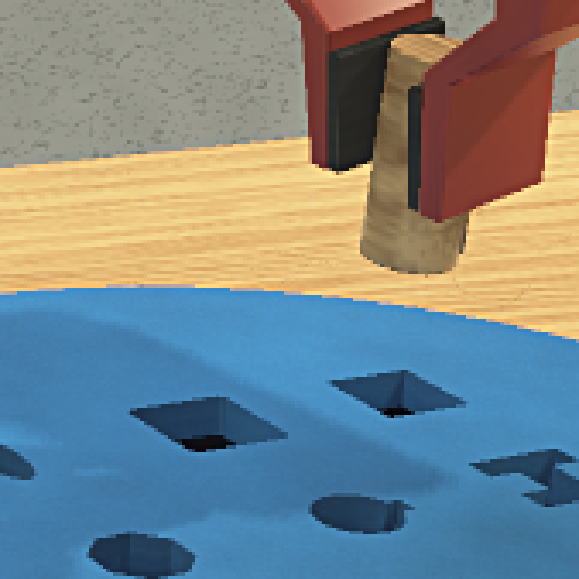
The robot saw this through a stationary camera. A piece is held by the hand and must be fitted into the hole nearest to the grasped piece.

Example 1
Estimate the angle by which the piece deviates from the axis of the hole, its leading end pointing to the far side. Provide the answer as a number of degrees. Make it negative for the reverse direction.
2.0

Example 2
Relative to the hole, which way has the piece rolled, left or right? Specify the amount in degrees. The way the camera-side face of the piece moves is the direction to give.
4.3 degrees right

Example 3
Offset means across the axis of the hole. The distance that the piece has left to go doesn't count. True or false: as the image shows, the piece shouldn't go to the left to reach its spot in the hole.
False

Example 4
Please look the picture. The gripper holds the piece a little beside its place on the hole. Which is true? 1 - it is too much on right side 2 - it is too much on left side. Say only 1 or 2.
1

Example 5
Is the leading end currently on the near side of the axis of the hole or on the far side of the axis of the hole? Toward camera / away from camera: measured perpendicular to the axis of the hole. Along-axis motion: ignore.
far side

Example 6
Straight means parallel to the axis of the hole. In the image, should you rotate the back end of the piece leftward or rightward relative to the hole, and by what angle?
Leftward, 1.7°

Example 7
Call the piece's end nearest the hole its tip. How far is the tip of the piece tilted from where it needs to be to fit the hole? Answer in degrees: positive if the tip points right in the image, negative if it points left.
-1.7°

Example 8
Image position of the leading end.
[407, 257]

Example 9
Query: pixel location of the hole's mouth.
[358, 514]

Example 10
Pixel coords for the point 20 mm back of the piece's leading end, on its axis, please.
[429, 125]

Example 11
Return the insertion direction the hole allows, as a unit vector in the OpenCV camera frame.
[-0.13, 0.90, 0.42]

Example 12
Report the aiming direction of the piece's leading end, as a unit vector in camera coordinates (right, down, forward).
[-0.15, 0.88, 0.45]

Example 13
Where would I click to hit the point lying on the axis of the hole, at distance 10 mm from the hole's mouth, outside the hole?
[365, 452]

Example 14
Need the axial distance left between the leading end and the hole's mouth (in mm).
39.5

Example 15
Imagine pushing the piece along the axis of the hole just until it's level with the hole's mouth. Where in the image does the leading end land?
[375, 506]

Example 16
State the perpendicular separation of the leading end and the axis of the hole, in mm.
4.6
